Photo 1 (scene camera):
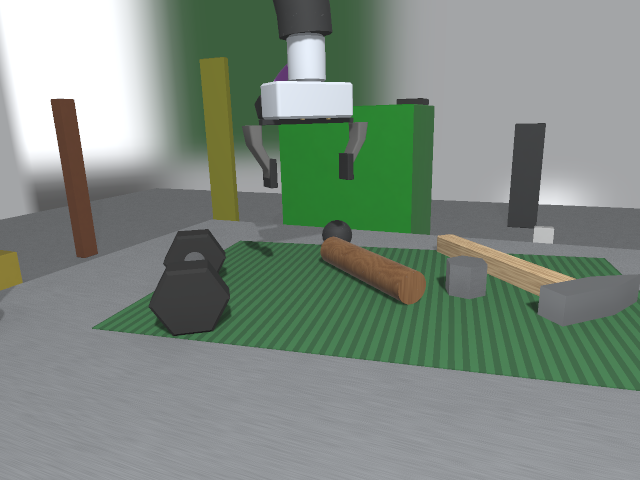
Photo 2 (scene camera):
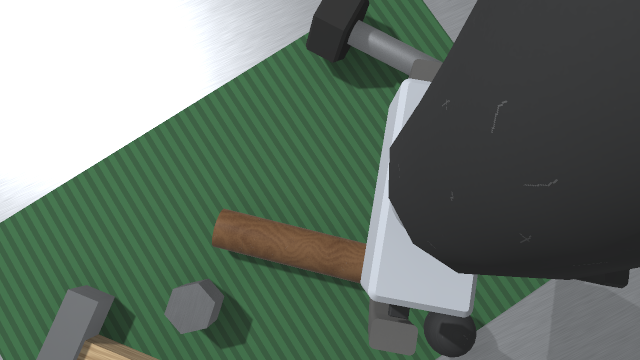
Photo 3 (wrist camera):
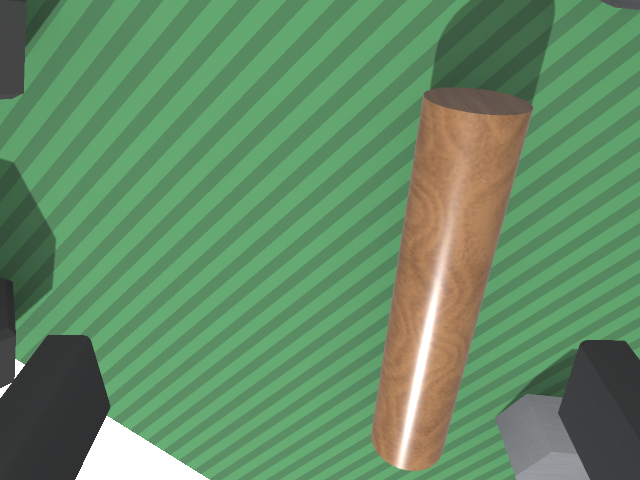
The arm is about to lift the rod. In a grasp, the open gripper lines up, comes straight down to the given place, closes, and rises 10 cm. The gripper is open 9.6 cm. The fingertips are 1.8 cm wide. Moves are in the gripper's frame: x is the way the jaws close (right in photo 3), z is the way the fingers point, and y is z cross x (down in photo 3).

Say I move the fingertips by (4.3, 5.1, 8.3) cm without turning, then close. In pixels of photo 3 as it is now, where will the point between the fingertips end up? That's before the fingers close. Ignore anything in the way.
(441, 320)

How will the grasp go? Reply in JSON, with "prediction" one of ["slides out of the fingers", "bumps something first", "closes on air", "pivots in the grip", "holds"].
{"prediction": "slides out of the fingers"}

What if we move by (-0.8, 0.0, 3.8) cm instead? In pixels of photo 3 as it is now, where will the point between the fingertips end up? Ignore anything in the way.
(302, 274)

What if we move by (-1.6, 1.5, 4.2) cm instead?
(278, 309)

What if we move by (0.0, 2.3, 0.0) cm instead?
(331, 450)

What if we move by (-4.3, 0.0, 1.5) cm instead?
(149, 326)

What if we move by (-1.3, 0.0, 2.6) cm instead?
(279, 300)

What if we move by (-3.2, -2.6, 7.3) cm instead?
(229, 140)
